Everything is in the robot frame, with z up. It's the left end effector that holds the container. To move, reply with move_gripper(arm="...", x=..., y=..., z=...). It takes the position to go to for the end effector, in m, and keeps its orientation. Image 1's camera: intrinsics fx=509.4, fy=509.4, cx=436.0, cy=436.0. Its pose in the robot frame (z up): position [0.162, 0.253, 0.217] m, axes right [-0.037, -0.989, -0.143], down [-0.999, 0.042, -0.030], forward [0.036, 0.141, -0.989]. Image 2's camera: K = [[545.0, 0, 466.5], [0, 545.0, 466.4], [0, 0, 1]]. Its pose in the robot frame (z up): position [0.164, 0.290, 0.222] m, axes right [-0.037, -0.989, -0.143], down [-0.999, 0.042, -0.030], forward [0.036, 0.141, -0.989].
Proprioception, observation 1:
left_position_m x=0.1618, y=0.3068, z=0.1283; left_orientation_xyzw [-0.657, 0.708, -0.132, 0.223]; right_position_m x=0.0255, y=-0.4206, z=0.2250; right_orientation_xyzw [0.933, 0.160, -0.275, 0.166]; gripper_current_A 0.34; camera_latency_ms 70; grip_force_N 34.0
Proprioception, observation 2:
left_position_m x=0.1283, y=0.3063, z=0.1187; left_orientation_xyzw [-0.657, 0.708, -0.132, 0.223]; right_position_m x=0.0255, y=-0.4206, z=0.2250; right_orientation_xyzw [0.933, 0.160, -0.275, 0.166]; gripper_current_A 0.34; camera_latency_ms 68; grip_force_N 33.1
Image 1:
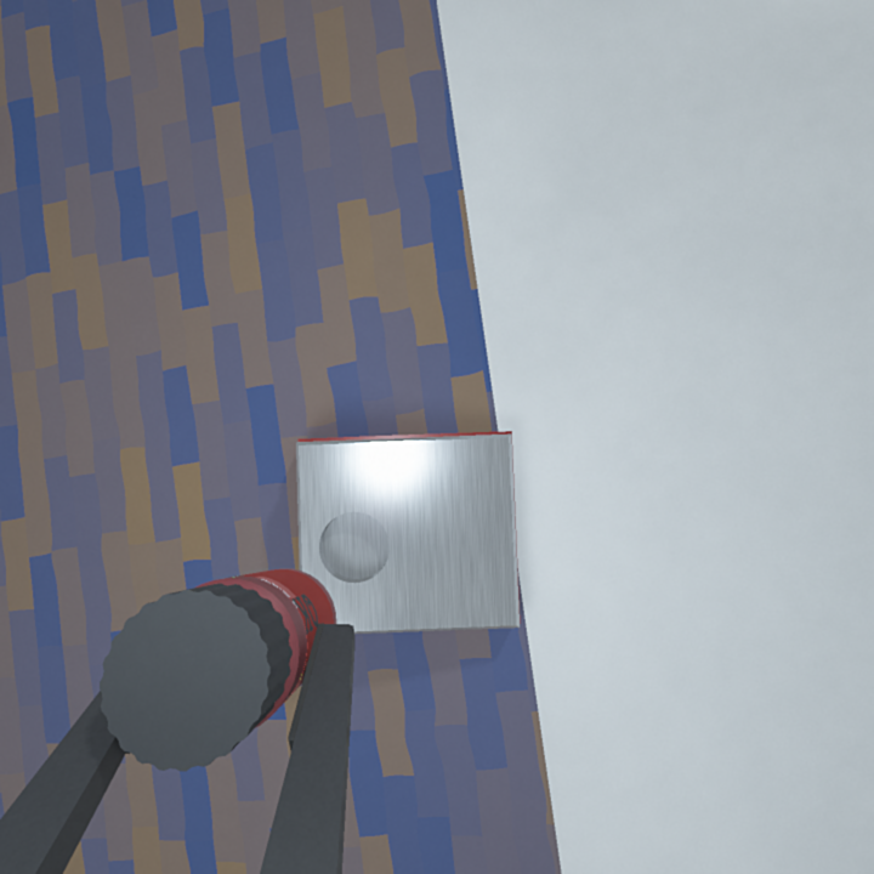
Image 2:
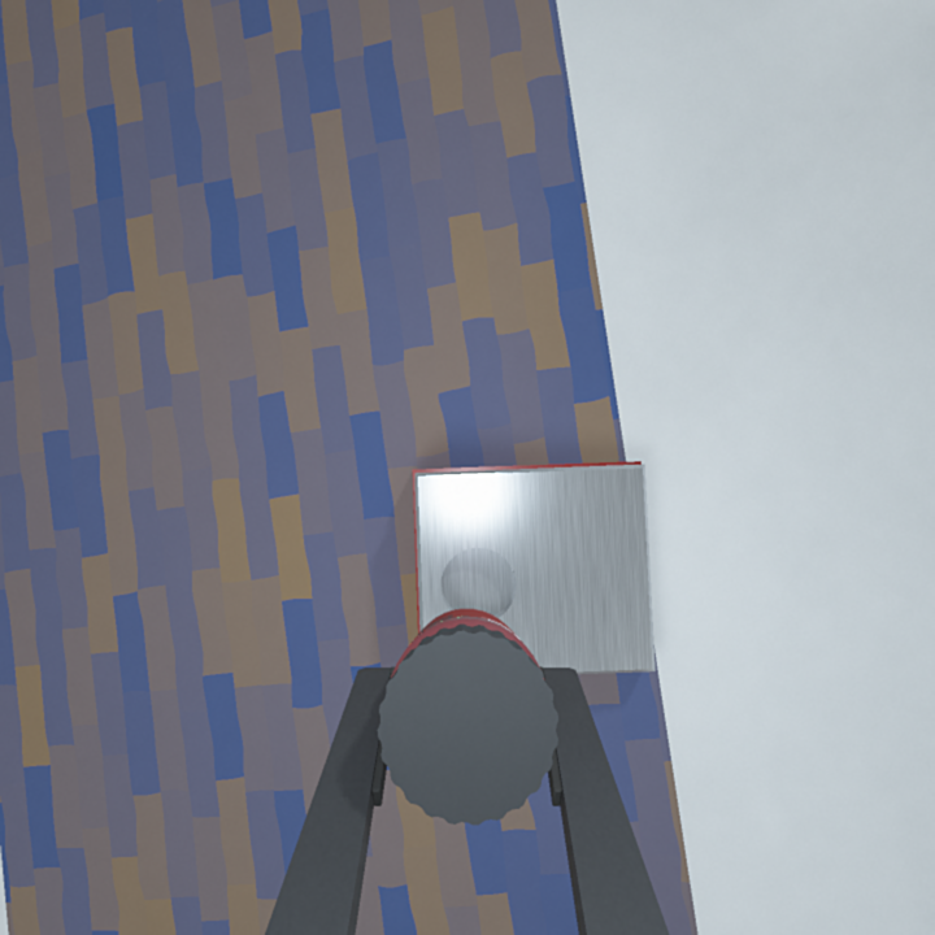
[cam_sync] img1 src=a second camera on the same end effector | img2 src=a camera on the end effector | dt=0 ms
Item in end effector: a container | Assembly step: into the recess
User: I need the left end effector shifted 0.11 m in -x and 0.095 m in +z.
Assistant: move_gripper(arm="left", x=0.0183, y=0.3063, z=0.2137)
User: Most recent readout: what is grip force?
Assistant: 33.1 N
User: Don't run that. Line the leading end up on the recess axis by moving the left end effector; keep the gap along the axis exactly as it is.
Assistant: move_gripper(arm="left", x=0.1325, y=0.3018, z=0.1180)
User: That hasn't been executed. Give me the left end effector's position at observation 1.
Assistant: x=0.1618, y=0.3068, z=0.1283
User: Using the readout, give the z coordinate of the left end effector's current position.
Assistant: 0.1187 m
